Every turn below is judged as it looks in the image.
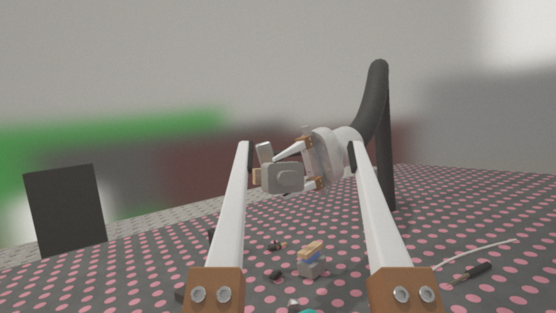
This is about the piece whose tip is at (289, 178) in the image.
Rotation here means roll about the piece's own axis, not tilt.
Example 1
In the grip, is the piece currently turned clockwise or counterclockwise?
Clockwise

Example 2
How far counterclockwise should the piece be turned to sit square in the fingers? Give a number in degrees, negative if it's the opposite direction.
15.2
